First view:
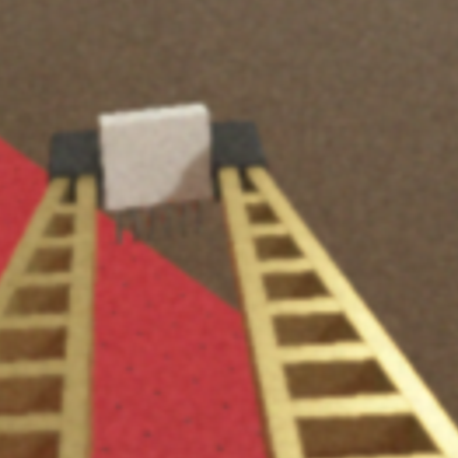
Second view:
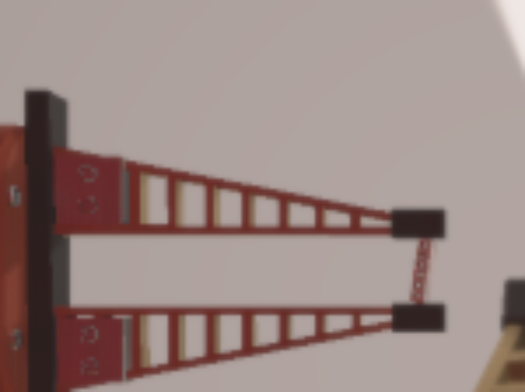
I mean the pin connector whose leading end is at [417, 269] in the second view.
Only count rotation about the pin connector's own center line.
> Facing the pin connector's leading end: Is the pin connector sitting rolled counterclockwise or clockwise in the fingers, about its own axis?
Clockwise

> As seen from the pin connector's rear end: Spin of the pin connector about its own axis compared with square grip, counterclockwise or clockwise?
Counterclockwise

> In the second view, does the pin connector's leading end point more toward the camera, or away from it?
Toward

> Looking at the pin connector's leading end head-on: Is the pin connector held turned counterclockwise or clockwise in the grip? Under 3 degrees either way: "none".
Clockwise
